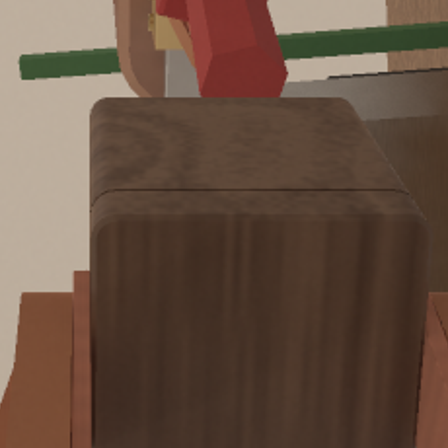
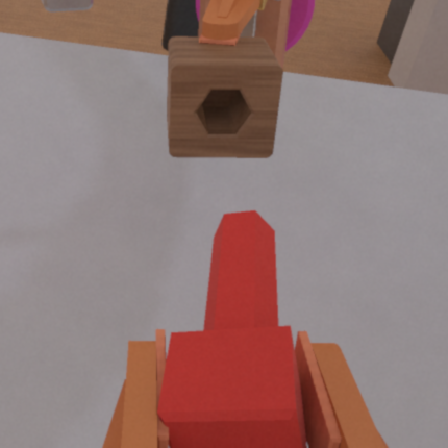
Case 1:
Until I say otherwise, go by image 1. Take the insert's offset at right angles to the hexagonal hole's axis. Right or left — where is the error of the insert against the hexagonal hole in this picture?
Right

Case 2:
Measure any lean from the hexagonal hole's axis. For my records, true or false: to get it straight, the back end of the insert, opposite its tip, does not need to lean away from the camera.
False

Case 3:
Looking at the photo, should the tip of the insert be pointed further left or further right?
It should be pointed further right.

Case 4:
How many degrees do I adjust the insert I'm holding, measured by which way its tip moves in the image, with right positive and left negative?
4.1°
